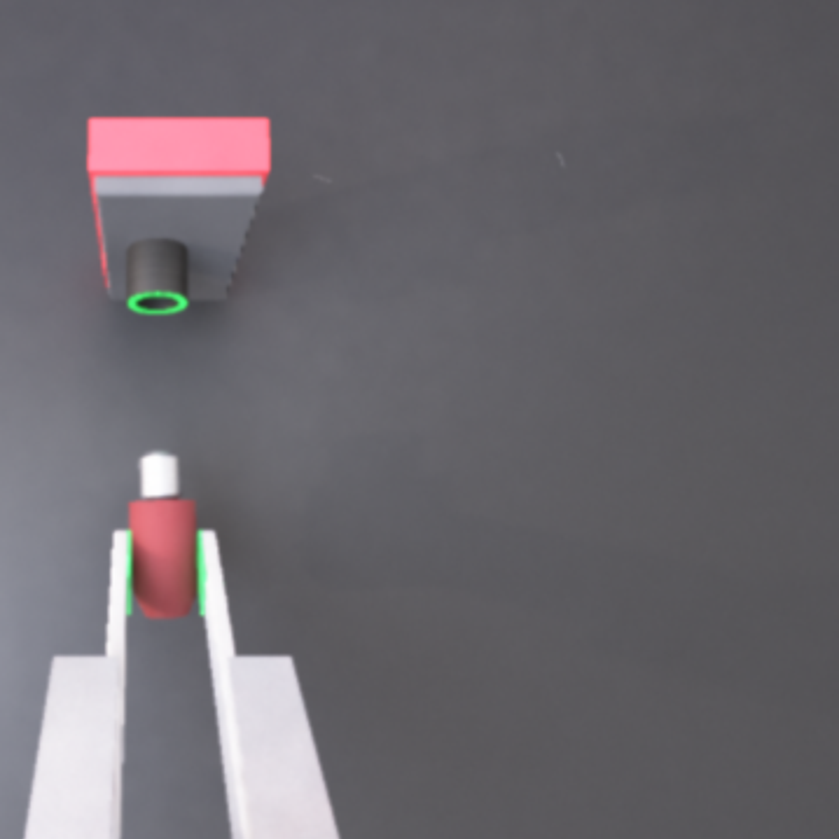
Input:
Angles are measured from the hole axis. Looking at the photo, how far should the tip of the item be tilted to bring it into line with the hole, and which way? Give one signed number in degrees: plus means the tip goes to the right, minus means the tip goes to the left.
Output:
2.4°
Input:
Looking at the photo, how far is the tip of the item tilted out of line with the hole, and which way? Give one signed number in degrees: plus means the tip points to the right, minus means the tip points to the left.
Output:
-2.4°
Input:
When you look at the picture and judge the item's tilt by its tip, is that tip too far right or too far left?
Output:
The tip is too far left.
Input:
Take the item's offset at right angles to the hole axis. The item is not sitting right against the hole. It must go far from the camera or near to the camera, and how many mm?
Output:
Near to the camera, by 5 mm.
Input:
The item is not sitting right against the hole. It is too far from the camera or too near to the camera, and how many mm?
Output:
Too far from the camera, by 5 mm.
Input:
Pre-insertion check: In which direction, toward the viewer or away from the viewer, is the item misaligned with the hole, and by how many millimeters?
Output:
Away from the viewer, 5 mm
